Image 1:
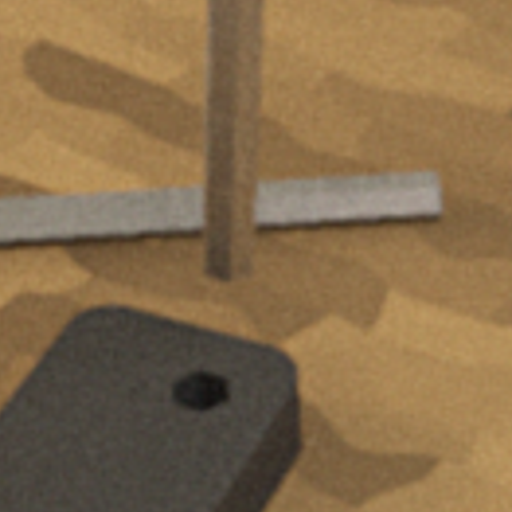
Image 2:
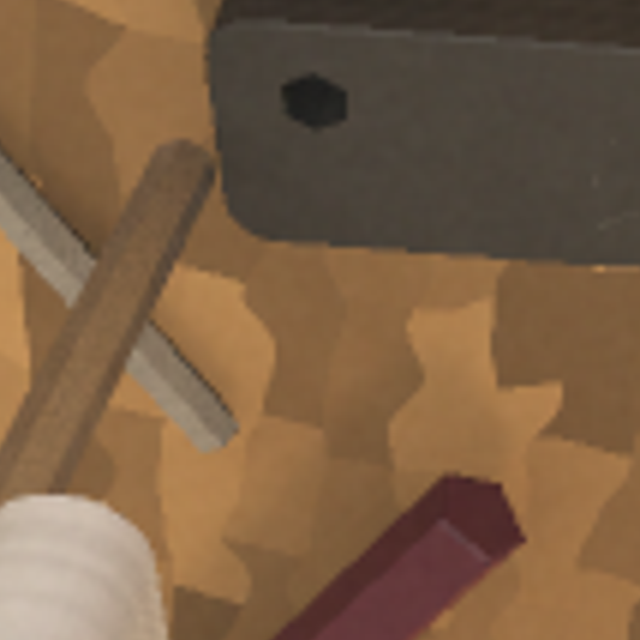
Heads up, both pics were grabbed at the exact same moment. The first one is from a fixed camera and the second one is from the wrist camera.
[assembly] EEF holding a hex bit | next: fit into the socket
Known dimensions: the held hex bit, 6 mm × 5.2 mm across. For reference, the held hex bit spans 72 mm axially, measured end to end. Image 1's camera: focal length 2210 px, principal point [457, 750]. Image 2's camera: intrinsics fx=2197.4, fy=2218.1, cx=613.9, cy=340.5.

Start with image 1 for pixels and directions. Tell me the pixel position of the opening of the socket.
[200, 391]
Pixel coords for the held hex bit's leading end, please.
[227, 269]
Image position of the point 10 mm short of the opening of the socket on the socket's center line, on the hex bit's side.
[193, 316]
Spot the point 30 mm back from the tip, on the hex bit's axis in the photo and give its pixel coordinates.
[235, 7]
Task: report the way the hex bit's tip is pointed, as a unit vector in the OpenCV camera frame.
[-0.10, 0.67, 0.74]
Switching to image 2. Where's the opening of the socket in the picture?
[314, 102]
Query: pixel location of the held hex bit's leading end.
[187, 161]
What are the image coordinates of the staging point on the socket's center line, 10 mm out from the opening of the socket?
[294, 174]
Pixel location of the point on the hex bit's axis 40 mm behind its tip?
[28, 477]
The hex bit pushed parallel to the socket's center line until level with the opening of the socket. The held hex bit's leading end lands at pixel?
[206, 103]
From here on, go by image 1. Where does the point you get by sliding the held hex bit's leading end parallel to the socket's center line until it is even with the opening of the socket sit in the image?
[232, 329]
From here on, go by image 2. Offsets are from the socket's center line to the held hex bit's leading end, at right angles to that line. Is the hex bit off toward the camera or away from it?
away
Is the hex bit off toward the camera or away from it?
away
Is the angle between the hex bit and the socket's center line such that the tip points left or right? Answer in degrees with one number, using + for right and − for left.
6
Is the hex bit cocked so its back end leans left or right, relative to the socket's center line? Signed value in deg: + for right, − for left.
-6
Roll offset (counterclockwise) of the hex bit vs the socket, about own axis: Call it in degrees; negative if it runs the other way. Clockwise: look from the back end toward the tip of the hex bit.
0
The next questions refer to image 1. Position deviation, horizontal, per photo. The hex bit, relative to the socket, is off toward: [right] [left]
Right
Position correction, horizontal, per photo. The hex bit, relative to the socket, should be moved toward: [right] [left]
Left
